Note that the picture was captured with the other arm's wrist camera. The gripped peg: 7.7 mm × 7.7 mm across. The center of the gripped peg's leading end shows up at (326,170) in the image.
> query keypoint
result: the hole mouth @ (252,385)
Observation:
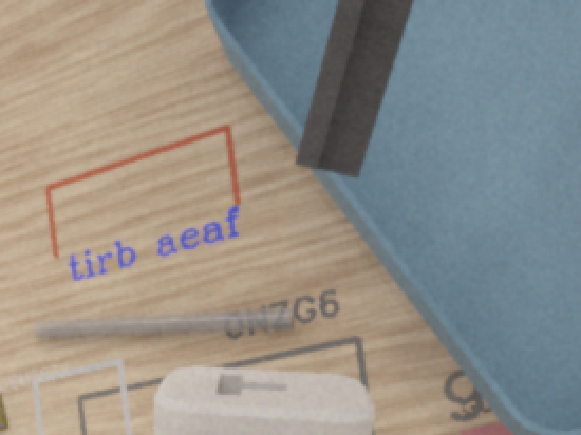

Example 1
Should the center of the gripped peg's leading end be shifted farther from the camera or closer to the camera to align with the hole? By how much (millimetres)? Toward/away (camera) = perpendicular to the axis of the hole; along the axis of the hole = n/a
Closer, 17.8 mm
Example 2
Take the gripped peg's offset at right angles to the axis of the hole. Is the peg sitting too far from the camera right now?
Yes
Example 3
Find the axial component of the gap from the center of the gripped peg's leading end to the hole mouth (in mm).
22.0 mm
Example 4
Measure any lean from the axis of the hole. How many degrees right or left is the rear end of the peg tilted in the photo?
11° right.
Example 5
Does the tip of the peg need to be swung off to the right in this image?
Yes.
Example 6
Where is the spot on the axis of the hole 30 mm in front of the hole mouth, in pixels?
(276,78)
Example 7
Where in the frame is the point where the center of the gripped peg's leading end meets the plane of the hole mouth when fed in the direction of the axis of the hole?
(306,350)
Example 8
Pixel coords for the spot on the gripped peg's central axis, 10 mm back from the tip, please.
(354,74)
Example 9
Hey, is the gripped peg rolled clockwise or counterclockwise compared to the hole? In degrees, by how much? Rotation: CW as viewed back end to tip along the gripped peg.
Clockwise, 3 degrees
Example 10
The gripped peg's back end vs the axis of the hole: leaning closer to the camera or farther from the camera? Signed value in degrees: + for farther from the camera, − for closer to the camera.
-2
